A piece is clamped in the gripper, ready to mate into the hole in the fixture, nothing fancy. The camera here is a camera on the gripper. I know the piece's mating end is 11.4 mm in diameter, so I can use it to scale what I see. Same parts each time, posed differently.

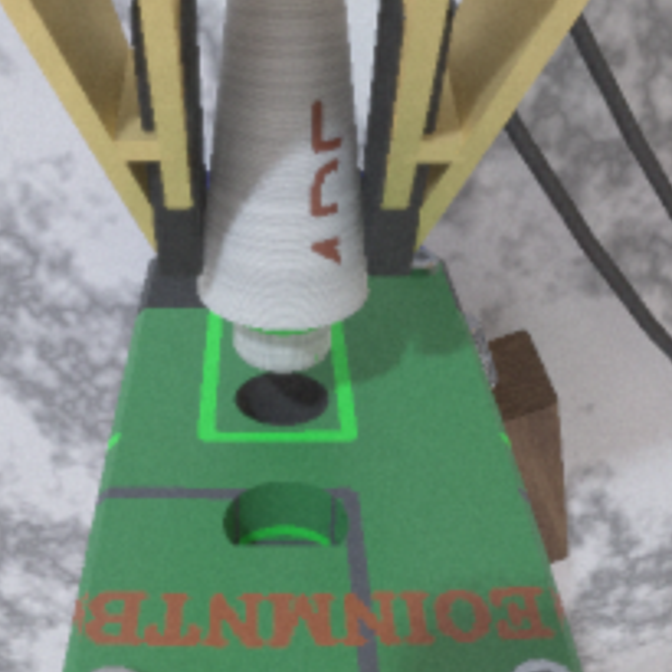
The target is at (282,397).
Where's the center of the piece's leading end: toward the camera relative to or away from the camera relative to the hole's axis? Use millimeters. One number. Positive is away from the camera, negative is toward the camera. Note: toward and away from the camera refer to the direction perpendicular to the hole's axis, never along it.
0
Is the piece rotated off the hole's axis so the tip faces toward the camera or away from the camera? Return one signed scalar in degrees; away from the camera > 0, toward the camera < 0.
0
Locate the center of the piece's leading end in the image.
(282,346)
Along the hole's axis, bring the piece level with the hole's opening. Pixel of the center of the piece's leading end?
(281,397)

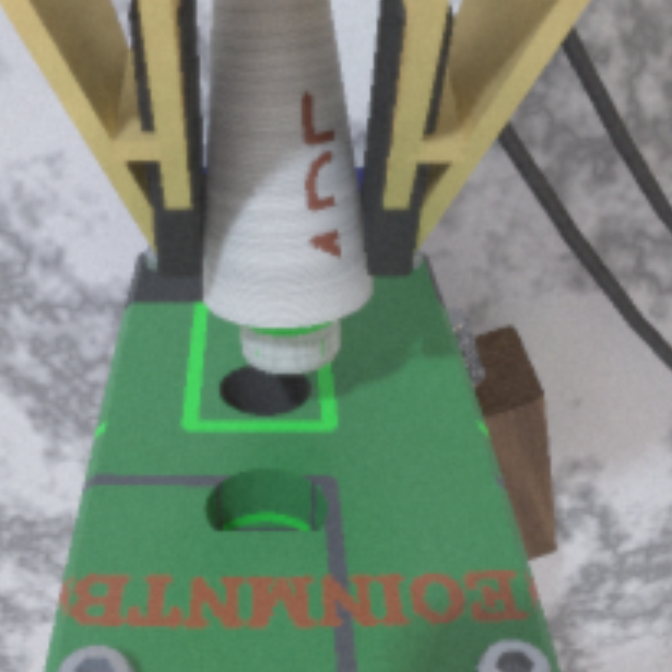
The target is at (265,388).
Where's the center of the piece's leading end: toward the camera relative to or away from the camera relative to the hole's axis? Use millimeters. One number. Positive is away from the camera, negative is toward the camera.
-4
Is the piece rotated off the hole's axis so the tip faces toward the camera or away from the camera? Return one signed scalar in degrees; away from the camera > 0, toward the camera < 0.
-3
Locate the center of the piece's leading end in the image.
(290,350)
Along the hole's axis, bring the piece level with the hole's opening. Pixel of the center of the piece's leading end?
(289,406)

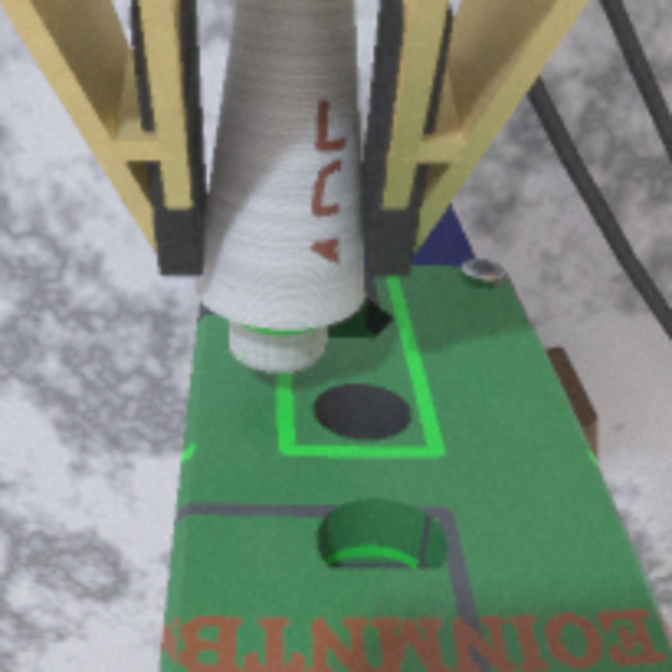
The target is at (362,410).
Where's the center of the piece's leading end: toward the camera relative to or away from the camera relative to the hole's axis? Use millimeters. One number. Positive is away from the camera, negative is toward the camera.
4
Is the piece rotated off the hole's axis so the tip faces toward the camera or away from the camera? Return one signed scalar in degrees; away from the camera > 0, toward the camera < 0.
0
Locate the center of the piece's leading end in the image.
(276,347)
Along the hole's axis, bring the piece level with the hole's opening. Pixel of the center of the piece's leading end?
(275,384)

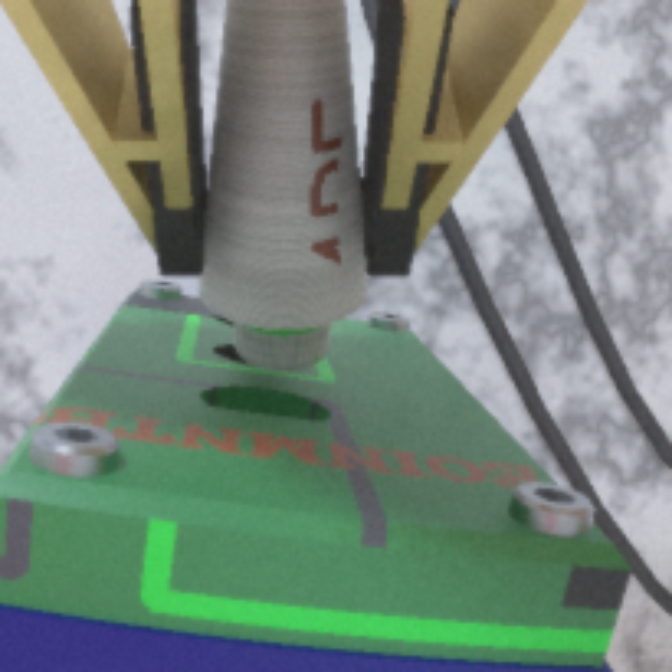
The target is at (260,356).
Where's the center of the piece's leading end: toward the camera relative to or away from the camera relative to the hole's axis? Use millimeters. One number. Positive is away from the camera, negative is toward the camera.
-3
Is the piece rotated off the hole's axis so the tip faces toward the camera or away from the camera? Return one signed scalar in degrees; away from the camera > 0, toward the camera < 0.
21
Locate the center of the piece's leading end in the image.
(282,346)
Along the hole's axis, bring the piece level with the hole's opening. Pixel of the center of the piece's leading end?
(279,364)

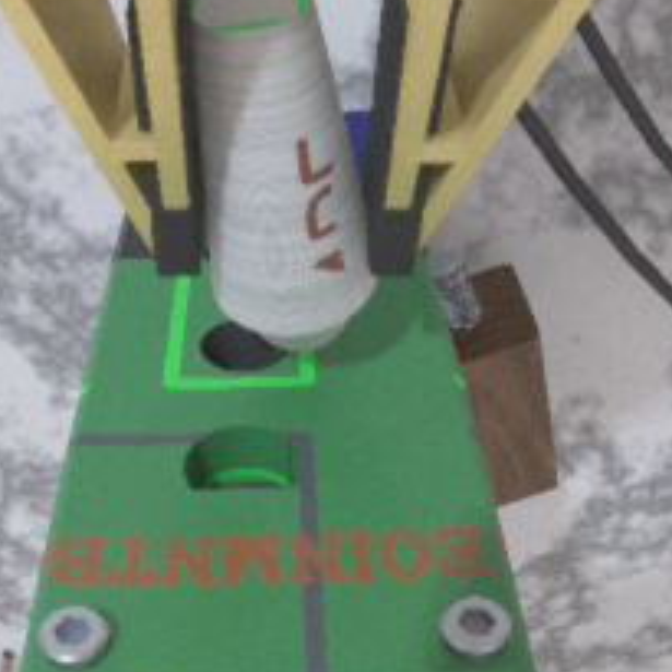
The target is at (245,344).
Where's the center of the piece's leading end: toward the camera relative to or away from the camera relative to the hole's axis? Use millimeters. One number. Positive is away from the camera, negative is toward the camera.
-3
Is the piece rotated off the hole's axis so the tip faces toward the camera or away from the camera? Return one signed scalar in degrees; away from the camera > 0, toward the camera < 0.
14
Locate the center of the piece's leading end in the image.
(301,316)
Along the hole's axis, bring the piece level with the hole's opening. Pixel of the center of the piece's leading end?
(302,355)
